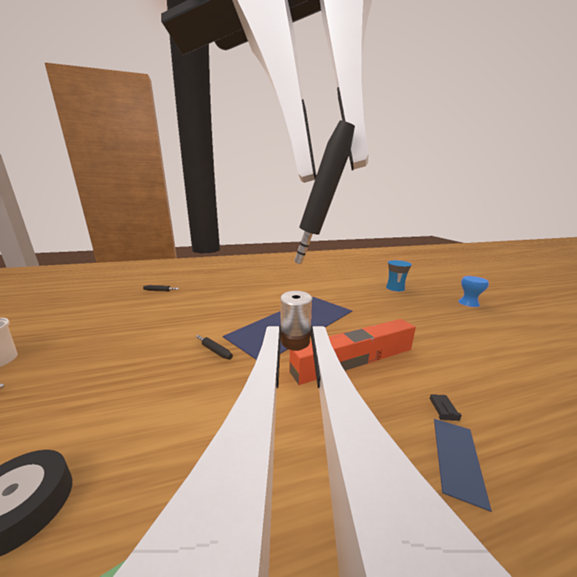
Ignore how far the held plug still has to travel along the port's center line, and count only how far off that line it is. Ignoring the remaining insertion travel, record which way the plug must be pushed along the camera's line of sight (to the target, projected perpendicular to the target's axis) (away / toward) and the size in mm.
Toward, 3.5 mm

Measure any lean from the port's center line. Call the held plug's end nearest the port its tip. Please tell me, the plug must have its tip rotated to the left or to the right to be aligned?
To the right.

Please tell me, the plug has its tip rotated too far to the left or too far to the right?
Too far to the left.
